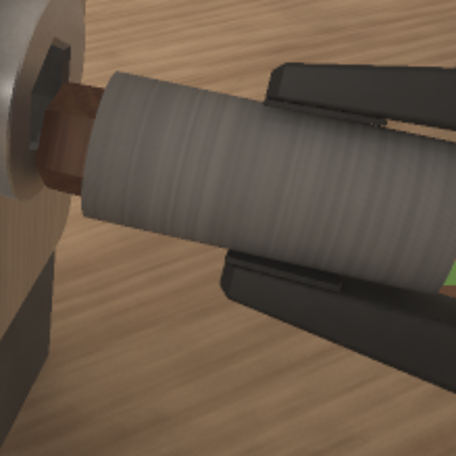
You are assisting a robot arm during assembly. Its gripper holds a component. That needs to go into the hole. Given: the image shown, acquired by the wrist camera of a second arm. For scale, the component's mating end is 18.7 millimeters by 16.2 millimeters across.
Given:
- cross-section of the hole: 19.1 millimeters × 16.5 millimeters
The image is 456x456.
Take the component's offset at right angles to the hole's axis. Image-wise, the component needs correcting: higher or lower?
Higher

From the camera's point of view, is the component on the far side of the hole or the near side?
The far side

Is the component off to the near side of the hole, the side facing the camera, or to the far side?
far

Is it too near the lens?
No
